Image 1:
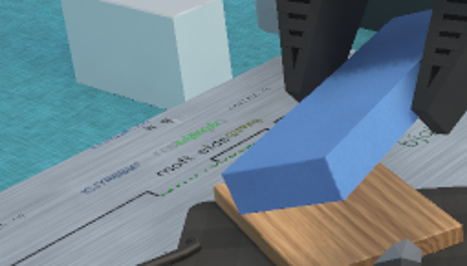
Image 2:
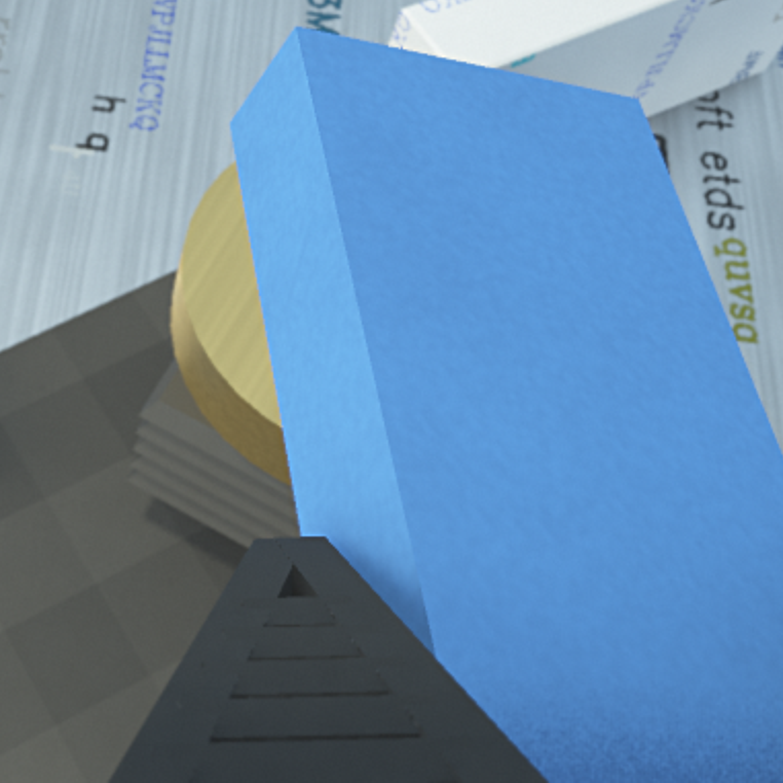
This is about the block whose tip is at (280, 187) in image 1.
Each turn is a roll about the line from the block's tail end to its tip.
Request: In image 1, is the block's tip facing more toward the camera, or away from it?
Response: toward

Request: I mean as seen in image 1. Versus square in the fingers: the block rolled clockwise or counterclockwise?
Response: counterclockwise

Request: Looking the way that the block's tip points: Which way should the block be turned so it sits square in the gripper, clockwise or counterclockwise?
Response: counterclockwise

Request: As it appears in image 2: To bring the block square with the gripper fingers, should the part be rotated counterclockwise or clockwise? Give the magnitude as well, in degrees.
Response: counterclockwise, 18 degrees

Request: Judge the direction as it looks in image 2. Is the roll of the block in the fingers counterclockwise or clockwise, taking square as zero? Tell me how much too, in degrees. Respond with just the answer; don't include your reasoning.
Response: clockwise, 18 degrees
